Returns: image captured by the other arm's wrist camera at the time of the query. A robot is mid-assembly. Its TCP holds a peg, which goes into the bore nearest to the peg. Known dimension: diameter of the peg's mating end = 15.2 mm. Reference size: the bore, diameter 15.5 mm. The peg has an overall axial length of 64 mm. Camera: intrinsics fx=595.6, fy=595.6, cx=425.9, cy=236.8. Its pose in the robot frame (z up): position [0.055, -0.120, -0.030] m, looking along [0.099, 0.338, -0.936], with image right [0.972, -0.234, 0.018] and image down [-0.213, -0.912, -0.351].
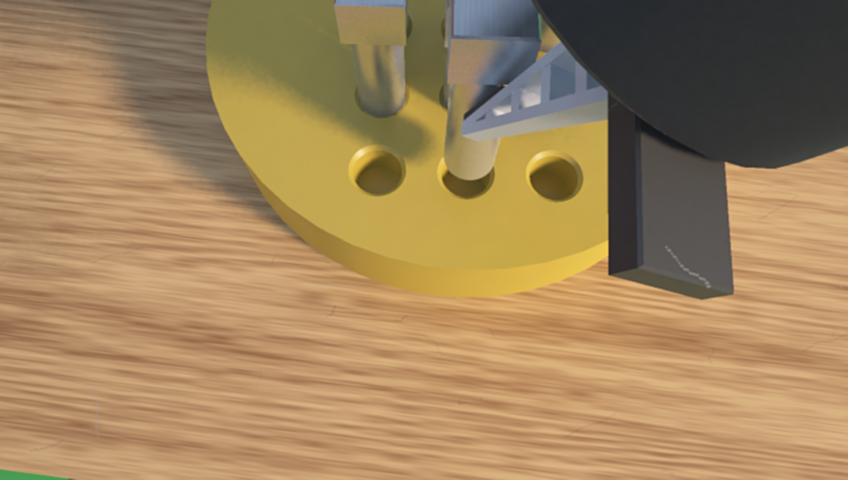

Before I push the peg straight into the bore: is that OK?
Yes. It's lined up and straight, so guide it straight in.
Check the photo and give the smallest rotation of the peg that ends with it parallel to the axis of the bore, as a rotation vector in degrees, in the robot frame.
[0, 0, 0]
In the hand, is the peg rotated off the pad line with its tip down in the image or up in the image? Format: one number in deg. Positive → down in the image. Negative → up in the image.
2
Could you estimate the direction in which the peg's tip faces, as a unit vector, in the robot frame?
[0.00, 0.00, -1.00]
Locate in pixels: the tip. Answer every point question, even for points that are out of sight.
x=469, y=156
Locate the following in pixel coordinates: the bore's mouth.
x=466, y=172
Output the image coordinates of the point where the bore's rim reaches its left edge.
x=441, y=168
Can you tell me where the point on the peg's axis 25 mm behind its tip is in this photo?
x=477, y=110
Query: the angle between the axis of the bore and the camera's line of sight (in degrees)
27
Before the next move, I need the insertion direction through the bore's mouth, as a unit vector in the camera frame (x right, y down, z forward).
[-0.02, 0.35, 0.94]
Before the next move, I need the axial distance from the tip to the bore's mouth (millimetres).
11
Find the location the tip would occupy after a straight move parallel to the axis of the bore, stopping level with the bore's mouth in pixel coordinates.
x=466, y=173
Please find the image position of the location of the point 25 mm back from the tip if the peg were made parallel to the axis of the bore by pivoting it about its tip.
x=477, y=110
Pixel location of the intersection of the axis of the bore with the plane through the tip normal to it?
x=468, y=156
